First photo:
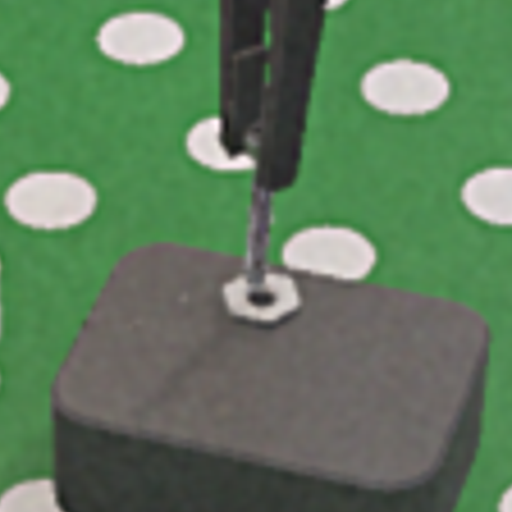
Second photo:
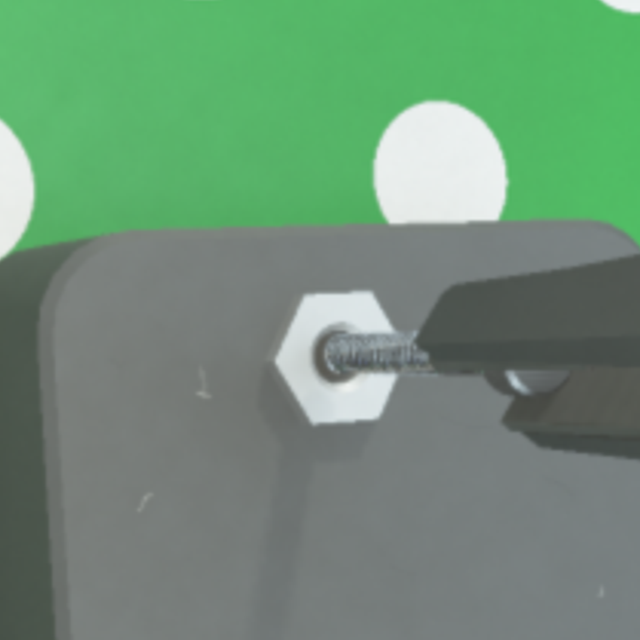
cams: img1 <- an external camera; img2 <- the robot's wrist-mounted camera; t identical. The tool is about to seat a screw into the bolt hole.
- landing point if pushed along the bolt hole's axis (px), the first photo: [254, 292]
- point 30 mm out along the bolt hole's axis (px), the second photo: [502, 352]

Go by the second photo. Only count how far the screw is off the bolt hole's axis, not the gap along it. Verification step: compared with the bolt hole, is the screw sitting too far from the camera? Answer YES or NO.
NO
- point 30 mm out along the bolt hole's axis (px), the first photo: [266, 161]
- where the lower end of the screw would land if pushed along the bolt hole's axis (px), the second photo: [328, 354]
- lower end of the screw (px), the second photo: [341, 353]
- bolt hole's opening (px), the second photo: [342, 357]
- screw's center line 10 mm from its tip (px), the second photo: [395, 353]
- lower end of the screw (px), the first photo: [254, 280]
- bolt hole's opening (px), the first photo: [261, 295]
